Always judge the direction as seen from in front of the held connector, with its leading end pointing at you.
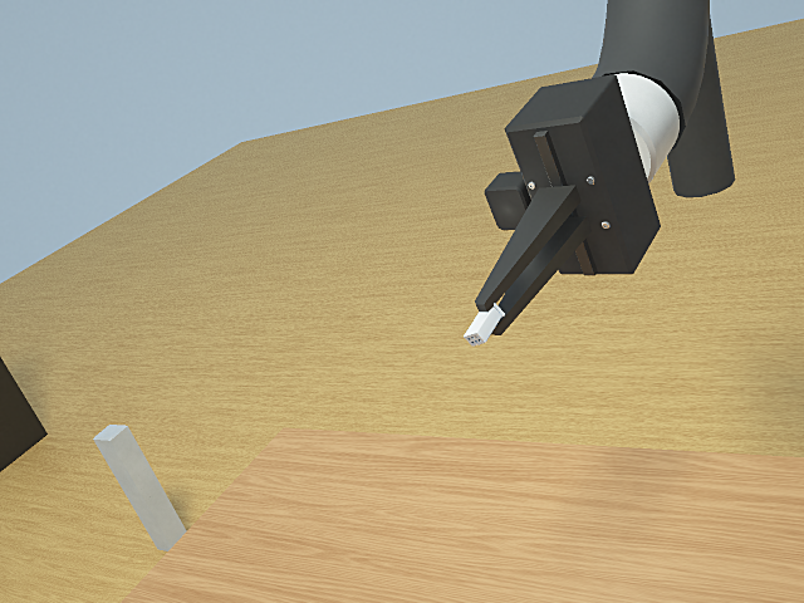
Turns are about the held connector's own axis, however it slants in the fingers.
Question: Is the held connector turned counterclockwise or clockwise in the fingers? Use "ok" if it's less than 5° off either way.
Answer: Counterclockwise
